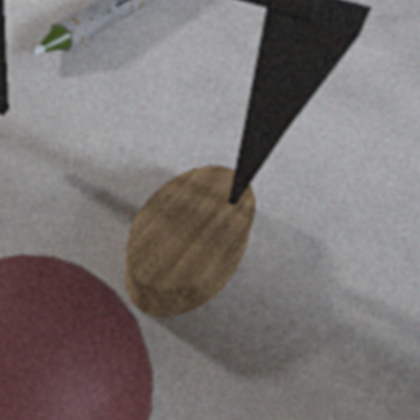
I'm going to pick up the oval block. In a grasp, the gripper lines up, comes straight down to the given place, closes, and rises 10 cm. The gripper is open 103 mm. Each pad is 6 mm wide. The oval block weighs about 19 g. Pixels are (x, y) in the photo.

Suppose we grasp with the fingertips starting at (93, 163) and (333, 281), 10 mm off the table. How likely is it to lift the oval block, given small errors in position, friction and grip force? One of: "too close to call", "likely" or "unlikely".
likely
